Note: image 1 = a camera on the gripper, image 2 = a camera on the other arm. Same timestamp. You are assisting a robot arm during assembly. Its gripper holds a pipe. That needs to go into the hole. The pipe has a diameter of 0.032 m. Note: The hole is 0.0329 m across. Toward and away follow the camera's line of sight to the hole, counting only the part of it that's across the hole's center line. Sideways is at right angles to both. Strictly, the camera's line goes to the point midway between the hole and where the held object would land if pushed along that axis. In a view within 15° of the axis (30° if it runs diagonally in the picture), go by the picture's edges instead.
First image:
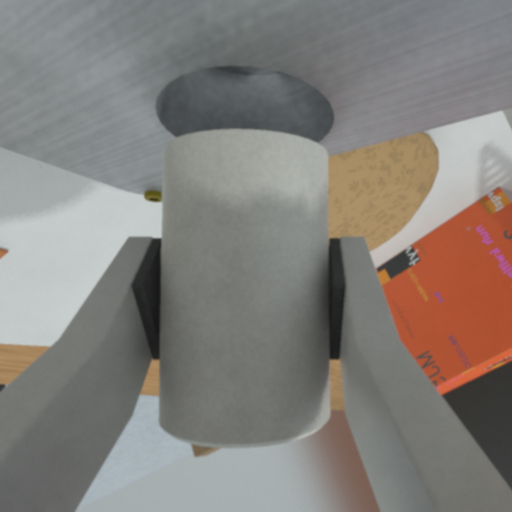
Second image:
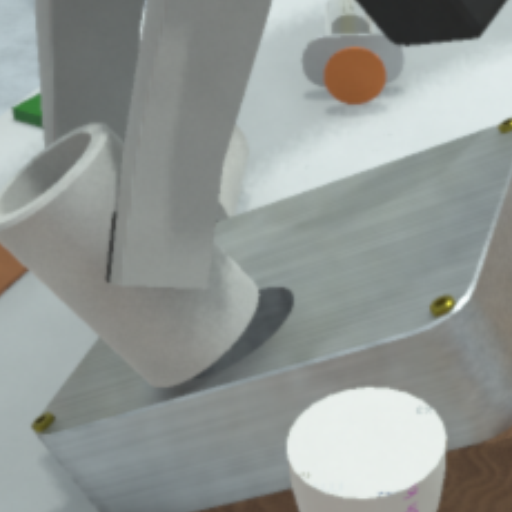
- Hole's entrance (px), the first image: [246, 120]
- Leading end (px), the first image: [247, 156]
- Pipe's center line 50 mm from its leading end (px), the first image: [246, 413]
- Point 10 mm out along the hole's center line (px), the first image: [245, 170]
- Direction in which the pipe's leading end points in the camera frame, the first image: [0.00, -1.00, 0.07]
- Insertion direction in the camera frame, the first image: [0.00, -0.97, 0.23]
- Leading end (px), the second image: [201, 331]
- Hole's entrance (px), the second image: [231, 331]
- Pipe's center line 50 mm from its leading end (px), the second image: [46, 175]
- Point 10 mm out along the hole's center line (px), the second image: [208, 298]
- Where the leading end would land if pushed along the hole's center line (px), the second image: [212, 347]
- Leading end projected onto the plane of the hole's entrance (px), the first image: [247, 135]
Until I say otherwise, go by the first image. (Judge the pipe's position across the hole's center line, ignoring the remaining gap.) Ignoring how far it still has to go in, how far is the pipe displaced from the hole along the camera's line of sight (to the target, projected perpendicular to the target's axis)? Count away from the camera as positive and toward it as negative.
+6 mm
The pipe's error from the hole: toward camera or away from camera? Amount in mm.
Away from camera, 6 mm.
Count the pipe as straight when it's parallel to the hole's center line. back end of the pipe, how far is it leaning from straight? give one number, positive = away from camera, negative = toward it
+9°
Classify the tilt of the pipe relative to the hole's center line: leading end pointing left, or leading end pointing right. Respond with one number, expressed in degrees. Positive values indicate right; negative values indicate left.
-1
